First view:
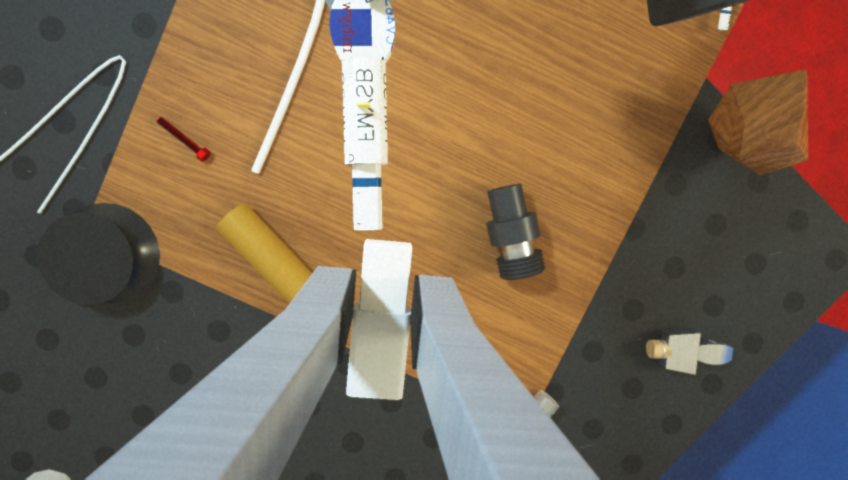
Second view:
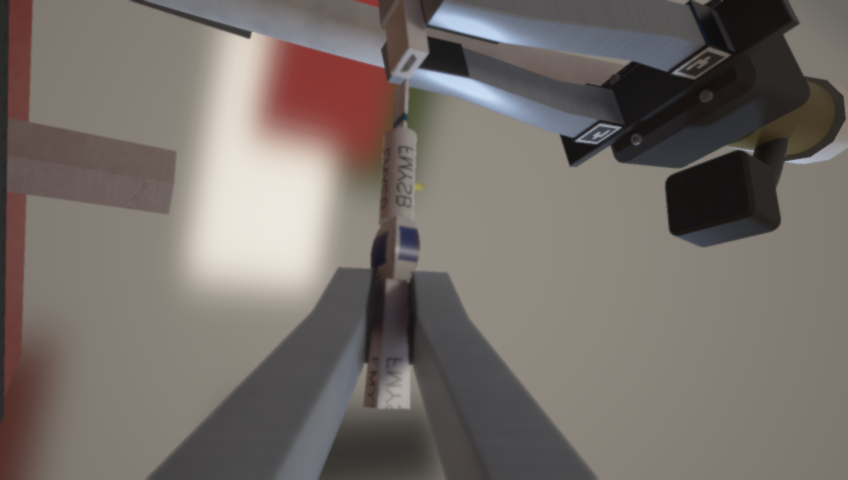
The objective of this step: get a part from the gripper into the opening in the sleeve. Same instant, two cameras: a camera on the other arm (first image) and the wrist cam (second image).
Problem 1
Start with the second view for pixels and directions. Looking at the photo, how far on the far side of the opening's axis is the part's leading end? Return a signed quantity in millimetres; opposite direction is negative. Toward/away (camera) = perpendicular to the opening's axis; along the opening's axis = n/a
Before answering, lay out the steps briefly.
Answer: The second view: tip at [402, 85], opening at [409, 64]
The first view: tip at [368, 229], opening at [388, 242]
Let g be the gap along the axis, d the offset away from the second view's camera, and s the offset to the right in the second view
s ≈ -2.6 mm
In the second view it looks 5.8 mm out along the axis: 0.77 g + 0.64 d + 0.01 s = 5.8
In the first view it looks 3.1 mm out along the axis: 0.99 g - 0.09 d - 0.15 s = 3.1
Solving: g = 3.2 mm, d = 5.2 mm
Answer: 5.2

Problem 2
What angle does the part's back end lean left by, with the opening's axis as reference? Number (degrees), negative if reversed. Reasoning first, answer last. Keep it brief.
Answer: Tip at [402, 85]
50 mm back along its center line: [394, 241]
If it were straight, that would be at [419, 237]
The difference has a component of 25.2 px left
At about 3.65 px/mm, that's 25.2 / 3.65 = 6.9 mm
Its back end leans asin(6.9 / 50) = 8° that way, so its tip points right
Answer: 8

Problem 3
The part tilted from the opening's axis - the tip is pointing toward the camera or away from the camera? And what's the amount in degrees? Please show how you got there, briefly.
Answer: Tip at [402, 85]
50 mm back along its center line: [394, 241]
If it were straight, that would be at [419, 237]
The difference has a component of 3.1 px away from the camera
At about 1.27 px/mm, that's 3.1 / 1.27 = 2.4 mm
Its back end leans asin(2.4 / 50) = 3° that way, so its tip points toward the camera
Answer: toward, 3 degrees
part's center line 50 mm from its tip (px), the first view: [363, 41]
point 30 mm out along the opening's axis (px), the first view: [399, 132]
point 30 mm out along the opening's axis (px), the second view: [419, 151]
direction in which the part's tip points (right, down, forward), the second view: [0.03, -0.96, 0.29]
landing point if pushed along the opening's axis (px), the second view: [401, 76]
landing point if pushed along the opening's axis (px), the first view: [367, 241]

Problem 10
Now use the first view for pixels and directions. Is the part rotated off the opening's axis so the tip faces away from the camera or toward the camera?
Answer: toward
